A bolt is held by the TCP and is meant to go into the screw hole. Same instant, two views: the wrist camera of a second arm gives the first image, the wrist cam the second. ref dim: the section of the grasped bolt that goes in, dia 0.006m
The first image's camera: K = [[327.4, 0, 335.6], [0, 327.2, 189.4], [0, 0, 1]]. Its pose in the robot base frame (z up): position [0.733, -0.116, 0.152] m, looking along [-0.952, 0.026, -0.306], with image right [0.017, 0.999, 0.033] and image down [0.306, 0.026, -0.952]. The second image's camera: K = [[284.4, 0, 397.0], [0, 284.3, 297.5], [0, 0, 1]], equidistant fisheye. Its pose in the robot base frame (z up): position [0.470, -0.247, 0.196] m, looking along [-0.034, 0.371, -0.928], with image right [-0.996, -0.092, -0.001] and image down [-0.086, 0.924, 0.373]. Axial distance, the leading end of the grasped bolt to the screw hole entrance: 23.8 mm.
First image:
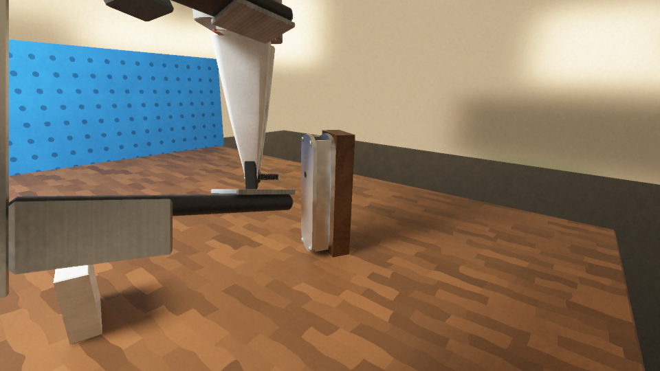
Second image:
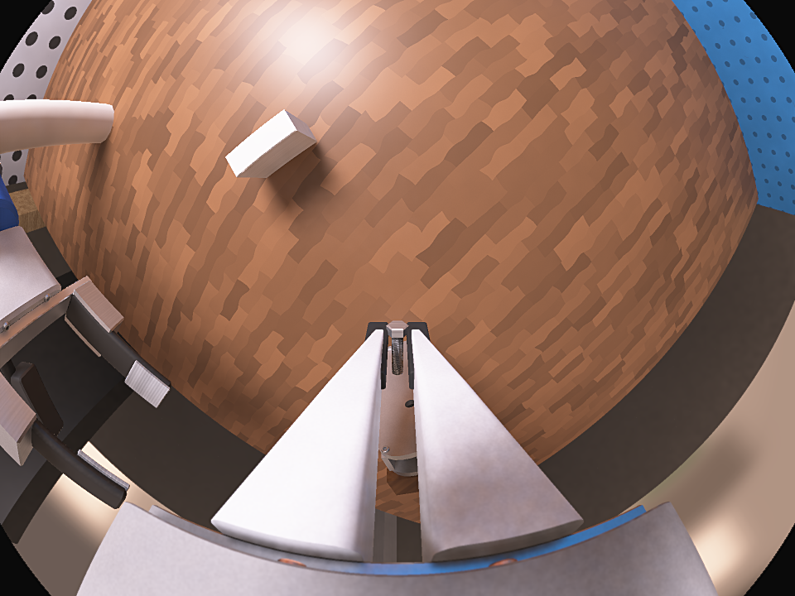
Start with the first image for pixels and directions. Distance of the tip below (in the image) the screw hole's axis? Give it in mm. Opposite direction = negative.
0.1
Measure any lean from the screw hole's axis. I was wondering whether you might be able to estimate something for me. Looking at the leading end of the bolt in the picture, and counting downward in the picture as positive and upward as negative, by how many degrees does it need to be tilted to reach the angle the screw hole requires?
-5°
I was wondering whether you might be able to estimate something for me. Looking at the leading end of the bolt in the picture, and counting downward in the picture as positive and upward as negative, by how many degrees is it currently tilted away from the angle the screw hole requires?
+5°
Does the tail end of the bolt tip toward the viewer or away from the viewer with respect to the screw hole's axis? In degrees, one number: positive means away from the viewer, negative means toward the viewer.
17
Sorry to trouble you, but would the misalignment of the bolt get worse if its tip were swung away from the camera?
No
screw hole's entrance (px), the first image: (305, 174)
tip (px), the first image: (278, 176)
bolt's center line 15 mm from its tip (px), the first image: (261, 176)
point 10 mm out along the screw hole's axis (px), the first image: (294, 175)
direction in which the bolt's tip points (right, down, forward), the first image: [0.99, 0.00, 0.11]
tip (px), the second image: (397, 372)
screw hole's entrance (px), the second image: (410, 403)
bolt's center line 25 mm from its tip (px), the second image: (397, 330)
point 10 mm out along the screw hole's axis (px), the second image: (405, 391)
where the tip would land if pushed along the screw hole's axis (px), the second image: (410, 403)
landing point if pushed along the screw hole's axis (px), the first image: (305, 174)
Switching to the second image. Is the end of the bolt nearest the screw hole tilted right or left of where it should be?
left
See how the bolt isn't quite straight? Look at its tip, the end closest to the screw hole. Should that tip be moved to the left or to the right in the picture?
Right
